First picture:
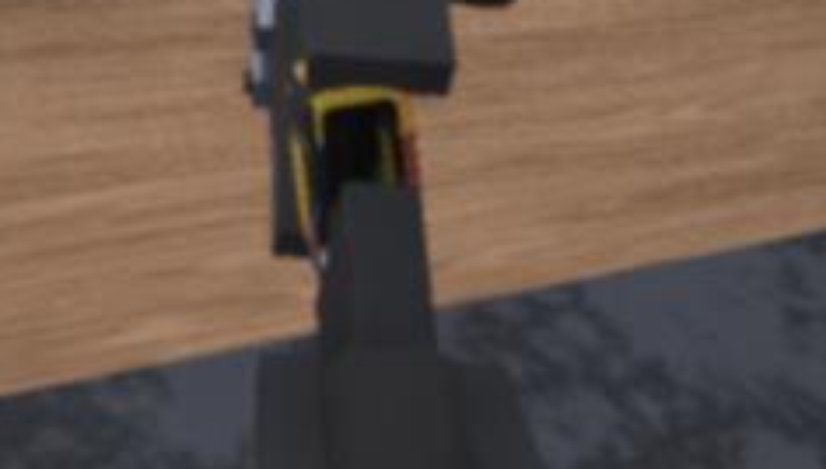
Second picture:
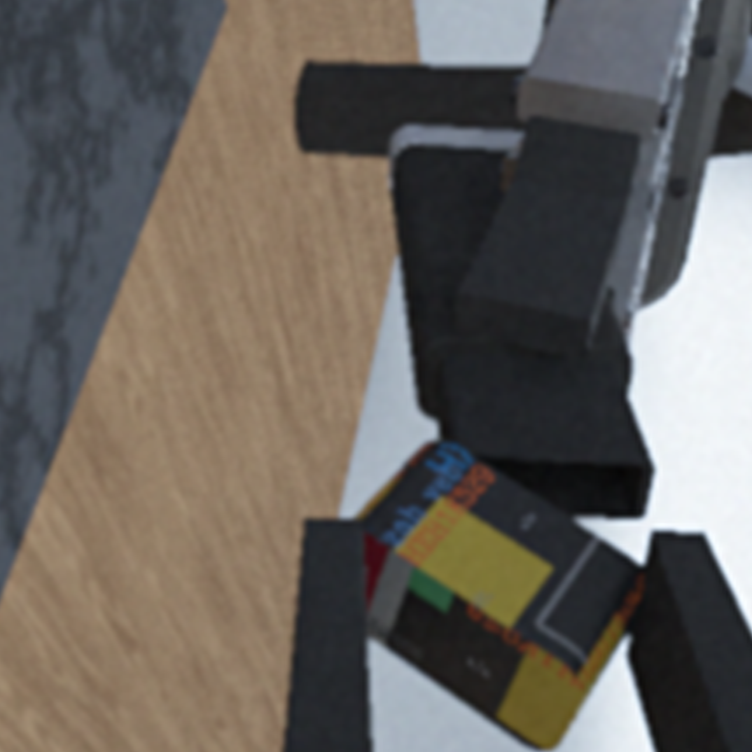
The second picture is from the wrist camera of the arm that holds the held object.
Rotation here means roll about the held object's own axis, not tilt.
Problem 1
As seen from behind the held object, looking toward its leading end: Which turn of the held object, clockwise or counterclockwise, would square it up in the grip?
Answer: counterclockwise

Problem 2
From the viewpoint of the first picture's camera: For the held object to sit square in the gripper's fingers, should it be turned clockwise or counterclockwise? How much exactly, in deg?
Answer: clockwise, 10 deg

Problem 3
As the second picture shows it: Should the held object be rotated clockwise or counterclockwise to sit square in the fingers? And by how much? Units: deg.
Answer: counterclockwise, 10 deg
